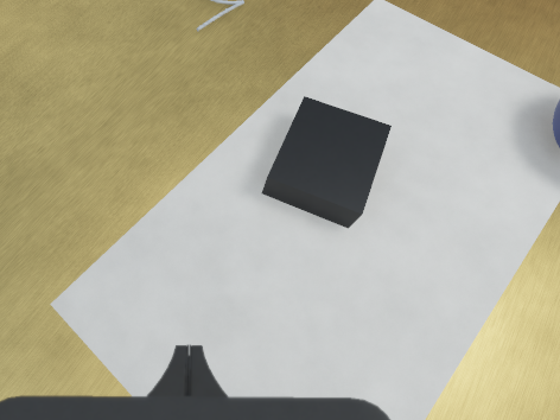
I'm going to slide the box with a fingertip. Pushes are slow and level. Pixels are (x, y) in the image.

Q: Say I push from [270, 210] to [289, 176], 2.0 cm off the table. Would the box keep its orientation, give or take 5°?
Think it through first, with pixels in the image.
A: In the image, it goes mostly up.
The center of mass is at [325, 160].
The push's line passes left of the center of mass.
Pushing up, left of the center of mass, turns it clockwise.
Answer: No
